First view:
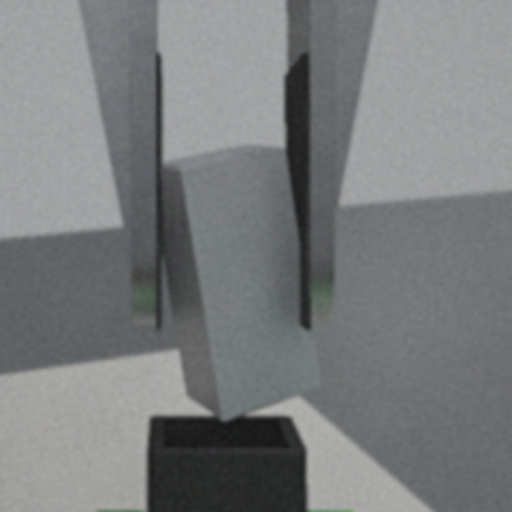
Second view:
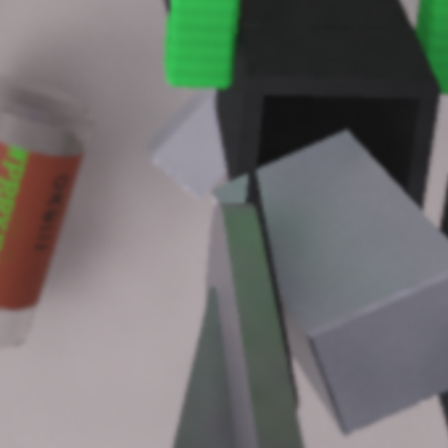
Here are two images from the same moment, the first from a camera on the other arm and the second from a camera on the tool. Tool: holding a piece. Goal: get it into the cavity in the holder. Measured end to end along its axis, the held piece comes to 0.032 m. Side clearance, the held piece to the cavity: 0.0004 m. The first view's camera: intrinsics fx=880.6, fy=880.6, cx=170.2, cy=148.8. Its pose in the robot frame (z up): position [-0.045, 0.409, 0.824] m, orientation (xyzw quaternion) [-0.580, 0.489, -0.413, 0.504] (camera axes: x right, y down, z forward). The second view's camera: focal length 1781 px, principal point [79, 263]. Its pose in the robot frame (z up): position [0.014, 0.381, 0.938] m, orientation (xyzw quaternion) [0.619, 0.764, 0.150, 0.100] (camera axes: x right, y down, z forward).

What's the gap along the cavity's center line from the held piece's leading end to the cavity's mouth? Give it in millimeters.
4 mm
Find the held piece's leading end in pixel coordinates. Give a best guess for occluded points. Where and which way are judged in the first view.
[253, 394]
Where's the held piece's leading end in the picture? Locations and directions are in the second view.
[294, 205]
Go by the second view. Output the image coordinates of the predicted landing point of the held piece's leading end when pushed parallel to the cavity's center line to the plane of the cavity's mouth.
[289, 188]
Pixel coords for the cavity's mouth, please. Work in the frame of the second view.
[335, 150]
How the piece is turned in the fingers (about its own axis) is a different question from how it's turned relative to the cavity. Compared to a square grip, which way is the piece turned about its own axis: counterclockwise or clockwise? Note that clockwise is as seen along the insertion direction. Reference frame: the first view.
Counterclockwise
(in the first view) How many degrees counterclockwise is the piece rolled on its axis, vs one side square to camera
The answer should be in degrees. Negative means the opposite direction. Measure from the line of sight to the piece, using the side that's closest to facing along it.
25
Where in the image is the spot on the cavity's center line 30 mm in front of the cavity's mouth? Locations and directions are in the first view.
[223, 193]
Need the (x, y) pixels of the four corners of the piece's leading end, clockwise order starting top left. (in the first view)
[186, 398], [279, 368], [321, 389], [223, 423]
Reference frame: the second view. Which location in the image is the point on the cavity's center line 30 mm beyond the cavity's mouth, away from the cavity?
[385, 310]
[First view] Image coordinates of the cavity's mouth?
[223, 433]
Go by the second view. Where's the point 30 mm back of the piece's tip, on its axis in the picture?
[399, 343]
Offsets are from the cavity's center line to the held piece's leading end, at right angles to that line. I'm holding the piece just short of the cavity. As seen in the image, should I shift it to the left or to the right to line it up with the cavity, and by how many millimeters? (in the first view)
To the left, 4 mm
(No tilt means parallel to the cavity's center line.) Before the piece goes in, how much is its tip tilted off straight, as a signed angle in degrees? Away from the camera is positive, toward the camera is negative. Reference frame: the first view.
+7°
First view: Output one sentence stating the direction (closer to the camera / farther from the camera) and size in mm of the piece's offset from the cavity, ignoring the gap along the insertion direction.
The piece is 5 mm farther from the camera.
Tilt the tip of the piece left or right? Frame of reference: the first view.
Left
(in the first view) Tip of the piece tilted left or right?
Right
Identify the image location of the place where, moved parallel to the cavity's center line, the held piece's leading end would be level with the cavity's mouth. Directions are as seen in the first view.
[253, 422]
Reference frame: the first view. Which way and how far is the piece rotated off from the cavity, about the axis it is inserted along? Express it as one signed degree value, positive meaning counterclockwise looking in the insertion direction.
+23°
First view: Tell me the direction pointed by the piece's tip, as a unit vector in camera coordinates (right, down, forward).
[0.16, 0.98, 0.09]
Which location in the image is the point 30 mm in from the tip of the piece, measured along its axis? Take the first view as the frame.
[216, 168]
